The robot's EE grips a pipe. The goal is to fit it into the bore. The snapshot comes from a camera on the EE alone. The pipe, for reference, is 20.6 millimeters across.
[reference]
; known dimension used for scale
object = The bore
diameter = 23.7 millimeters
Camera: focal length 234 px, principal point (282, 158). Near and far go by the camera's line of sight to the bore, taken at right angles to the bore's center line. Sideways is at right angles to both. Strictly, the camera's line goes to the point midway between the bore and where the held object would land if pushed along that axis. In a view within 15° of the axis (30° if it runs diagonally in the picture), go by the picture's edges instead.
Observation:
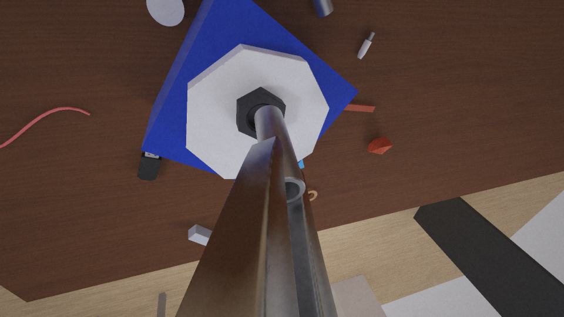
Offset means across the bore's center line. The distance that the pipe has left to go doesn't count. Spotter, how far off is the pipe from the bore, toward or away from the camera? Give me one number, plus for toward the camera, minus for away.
+14.1 mm

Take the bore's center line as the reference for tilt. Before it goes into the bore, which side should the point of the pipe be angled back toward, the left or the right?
It should be angled back toward the left.

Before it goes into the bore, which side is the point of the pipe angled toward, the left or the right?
It's angled toward the right.
